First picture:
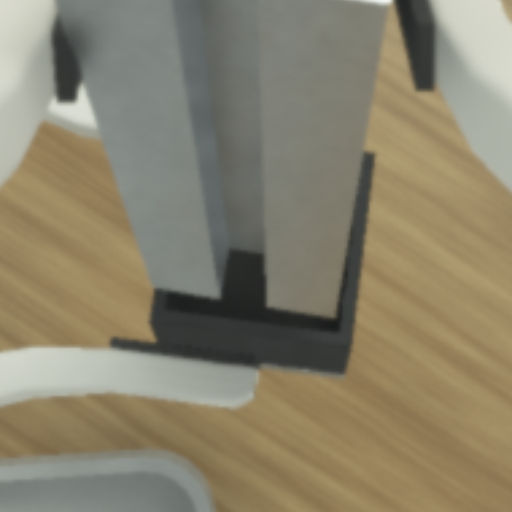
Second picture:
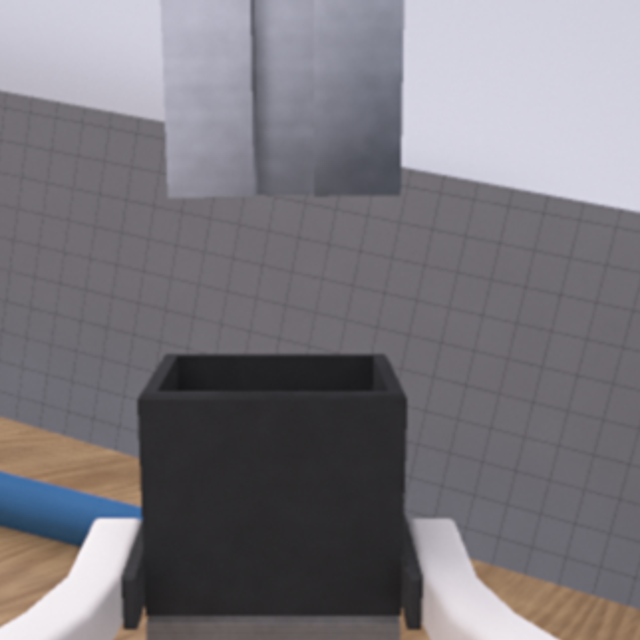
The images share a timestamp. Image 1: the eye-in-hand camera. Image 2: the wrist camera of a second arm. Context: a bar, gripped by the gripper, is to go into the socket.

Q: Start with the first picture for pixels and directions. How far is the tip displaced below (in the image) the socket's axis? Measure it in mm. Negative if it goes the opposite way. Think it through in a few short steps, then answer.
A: Tip at [259, 213], socket at [264, 235]
Gap along the axis ≈ 16.8 mm
Pushed straight in, it lands at [260, 246]
Its miss has a component of 11.1 px toward the bottom of the picture
Scale that way ≈ 8.26 px/mm
Offset = 11.1 / 8.26 = 1.3 mm
So: 1.3
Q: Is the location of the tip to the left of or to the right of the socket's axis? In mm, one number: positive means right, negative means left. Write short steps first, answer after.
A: Tip at [259, 213], socket at [264, 235]
Gap along the axis ≈ 16.8 mm
Pushed straight in, it lands at [260, 246]
Its miss has a component of 3.4 px left
Scale that way ≈ 8.37 px/mm
Offset = 3.4 / 8.37 = 0.4 mm
So: -0.4
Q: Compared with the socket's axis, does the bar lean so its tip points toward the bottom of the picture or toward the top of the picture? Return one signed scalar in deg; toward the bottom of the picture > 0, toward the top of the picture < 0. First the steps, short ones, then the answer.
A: Tip at [259, 213]
50 mm back along its center line: [253, 65]
If it were straight, that would be at [254, 71]
The difference has a component of 6.0 px toward the top of the picture
At about 11.56 px/mm, that's 6.0 / 11.56 = 0.5 mm
Its tail end leans asin(0.5 / 50) = 1° that way, so its tip points toward the bottom of the picture
So: 1
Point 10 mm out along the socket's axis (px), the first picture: [263, 215]
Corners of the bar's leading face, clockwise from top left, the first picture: [187, 112], [363, 141], [334, 318], [152, 287]
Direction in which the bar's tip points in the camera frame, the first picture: [-0.03, 0.36, 0.93]
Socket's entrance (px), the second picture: [274, 372]
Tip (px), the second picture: [288, 192]
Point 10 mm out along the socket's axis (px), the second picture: [273, 267]
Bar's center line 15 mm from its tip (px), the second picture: [286, 17]
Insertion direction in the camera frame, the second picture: [0.00, 0.95, 0.32]
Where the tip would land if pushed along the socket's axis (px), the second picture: [288, 372]
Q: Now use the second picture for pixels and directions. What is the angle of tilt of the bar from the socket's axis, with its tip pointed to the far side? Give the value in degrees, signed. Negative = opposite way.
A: 0
